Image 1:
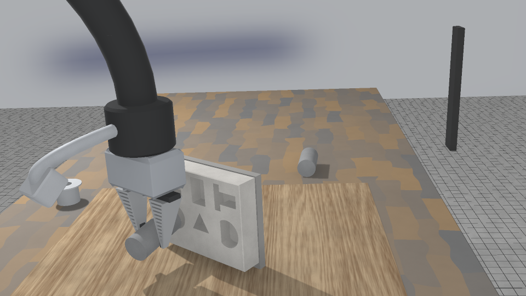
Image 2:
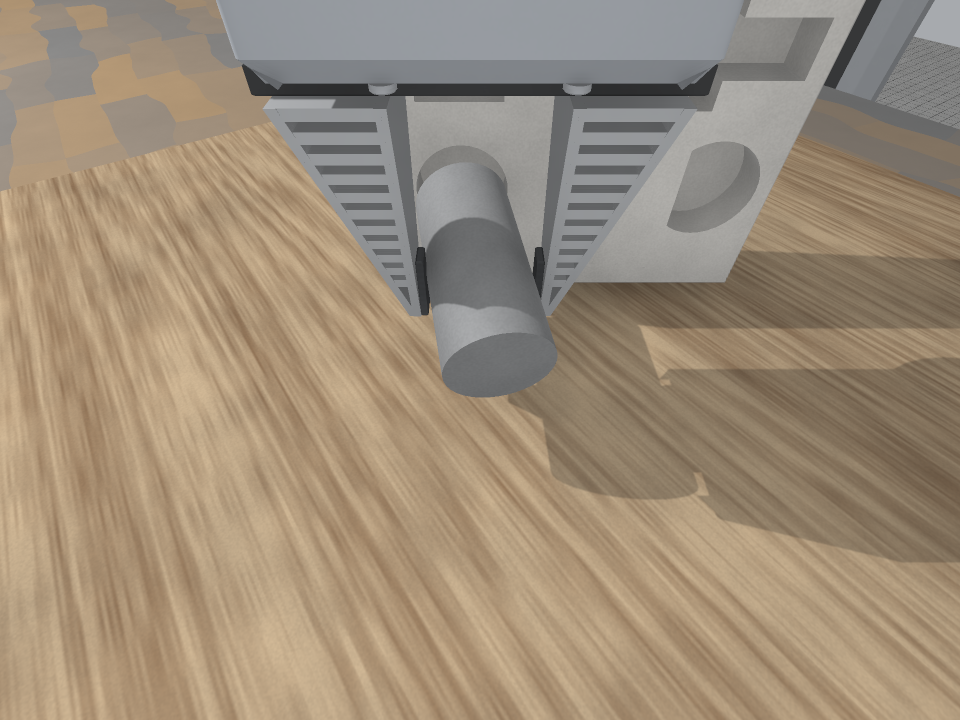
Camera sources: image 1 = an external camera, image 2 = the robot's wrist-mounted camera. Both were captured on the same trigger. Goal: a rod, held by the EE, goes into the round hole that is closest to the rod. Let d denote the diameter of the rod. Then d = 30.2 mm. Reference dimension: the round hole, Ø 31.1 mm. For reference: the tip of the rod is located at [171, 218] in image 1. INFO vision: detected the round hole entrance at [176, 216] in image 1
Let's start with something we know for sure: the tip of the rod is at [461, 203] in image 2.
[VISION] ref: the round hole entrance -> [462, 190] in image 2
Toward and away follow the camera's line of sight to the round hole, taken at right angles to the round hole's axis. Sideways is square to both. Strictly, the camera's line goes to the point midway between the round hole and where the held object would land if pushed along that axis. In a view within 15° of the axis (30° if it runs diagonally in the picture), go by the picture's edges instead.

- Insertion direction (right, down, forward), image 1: [0.62, -0.27, 0.73]
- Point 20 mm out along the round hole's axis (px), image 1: [163, 222]
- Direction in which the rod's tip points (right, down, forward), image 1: [0.47, -0.42, 0.78]

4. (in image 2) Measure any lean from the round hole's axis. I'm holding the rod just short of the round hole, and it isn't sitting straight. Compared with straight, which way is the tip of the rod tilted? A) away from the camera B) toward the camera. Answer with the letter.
B

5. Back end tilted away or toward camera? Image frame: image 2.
away
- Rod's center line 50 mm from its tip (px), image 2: [489, 321]

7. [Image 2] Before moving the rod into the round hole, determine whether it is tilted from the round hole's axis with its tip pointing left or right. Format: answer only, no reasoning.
Left

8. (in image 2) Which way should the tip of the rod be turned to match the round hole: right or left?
Right
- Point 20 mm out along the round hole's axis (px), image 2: [460, 223]
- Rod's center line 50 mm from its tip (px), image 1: [144, 241]
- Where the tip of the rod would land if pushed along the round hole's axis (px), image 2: [462, 190]
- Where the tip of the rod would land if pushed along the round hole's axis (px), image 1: [176, 216]

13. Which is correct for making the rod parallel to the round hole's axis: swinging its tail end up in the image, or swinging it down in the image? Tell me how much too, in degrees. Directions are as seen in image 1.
Up, 12°

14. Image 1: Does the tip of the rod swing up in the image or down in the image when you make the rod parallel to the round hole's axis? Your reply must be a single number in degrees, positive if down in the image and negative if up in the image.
12
